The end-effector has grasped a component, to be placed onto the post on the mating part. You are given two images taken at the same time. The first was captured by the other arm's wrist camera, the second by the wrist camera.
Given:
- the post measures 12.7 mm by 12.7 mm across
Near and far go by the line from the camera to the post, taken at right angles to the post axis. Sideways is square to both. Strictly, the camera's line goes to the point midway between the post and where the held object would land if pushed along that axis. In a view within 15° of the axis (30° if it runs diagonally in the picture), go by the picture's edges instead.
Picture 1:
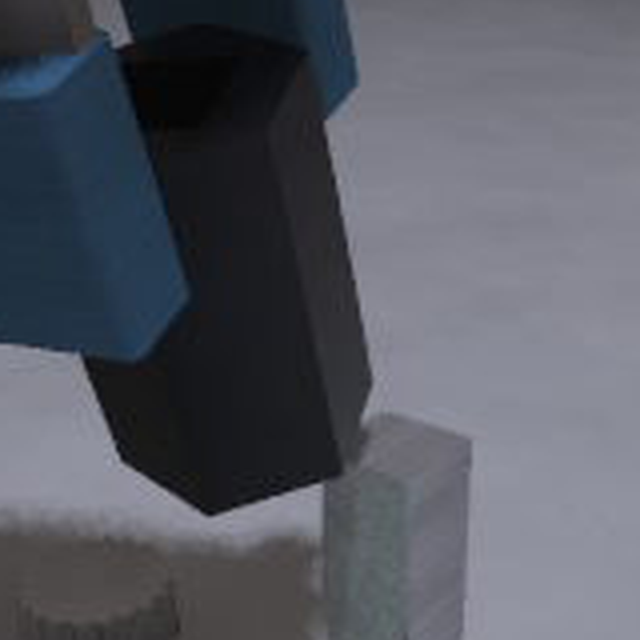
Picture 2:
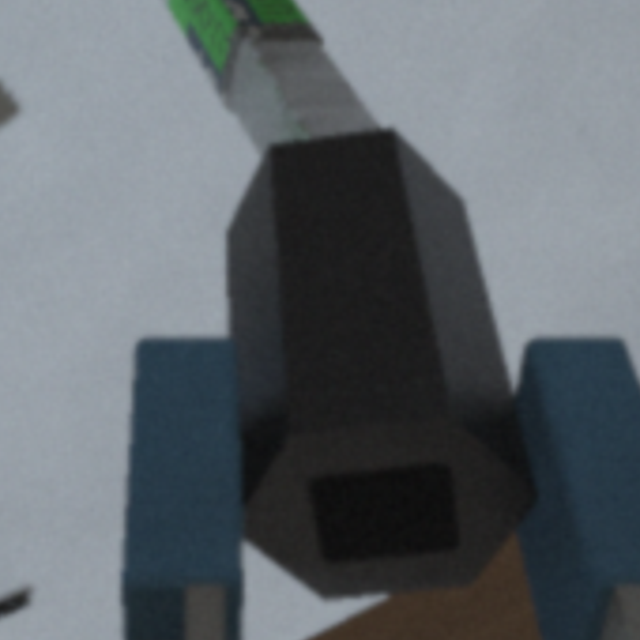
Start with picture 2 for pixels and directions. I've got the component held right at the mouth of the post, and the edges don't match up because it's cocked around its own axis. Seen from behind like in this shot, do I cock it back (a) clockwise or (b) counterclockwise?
a

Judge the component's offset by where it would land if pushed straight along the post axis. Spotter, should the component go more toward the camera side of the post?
No

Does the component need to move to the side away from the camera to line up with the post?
Yes

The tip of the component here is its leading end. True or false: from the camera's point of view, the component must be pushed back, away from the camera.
True

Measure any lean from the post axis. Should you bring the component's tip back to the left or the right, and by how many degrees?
The left, 16°

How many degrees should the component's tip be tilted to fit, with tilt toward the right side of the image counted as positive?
-16°

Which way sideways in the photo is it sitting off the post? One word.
left

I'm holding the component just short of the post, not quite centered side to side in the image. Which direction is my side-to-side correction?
Rightward.

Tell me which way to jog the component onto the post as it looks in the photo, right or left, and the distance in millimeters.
Right, 2.4 millimeters
